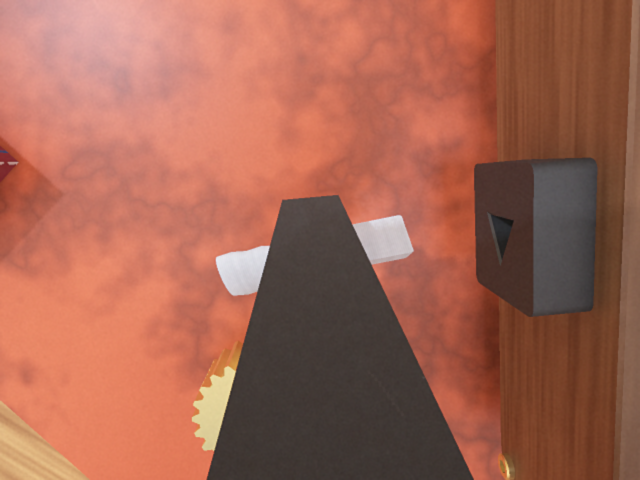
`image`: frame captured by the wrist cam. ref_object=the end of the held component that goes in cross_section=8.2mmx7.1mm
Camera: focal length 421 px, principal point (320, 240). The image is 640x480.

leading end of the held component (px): (407, 241)
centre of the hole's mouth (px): (499, 232)
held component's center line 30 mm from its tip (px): (236, 274)
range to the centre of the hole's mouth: 8.8 cm
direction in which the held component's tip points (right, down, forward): [0.98, -0.19, -0.03]
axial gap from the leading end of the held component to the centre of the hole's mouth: 19.8 mm
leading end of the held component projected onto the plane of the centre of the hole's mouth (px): (521, 230)
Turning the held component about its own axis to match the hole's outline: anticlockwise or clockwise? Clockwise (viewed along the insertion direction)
anticlockwise
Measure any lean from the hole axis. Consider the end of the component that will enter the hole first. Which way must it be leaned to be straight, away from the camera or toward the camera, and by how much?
Away from the camera, 3°
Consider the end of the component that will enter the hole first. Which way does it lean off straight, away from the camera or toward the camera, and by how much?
Toward the camera, 3°
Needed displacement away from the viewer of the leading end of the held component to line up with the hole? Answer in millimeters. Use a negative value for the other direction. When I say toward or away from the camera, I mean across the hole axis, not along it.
8.5
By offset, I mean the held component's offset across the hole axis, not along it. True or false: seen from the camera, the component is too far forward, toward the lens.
True
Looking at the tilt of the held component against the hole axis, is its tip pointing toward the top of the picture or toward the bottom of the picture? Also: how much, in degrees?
up, 6°
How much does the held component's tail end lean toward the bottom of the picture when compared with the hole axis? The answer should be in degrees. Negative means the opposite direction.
6
